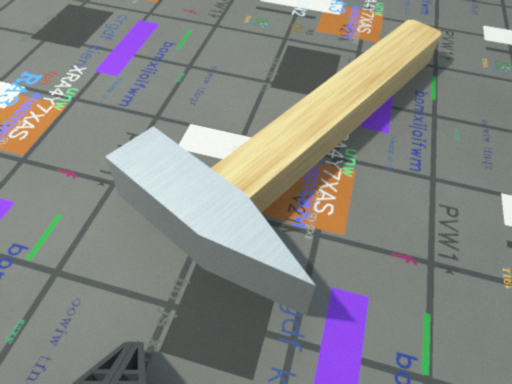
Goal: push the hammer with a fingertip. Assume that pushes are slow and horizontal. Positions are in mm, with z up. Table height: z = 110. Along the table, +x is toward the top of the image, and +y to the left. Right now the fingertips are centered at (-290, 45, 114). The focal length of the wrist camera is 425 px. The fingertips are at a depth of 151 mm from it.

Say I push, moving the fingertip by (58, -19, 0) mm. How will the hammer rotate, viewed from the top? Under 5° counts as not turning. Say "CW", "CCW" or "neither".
neither

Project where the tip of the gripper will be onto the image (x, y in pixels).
(200, 218)
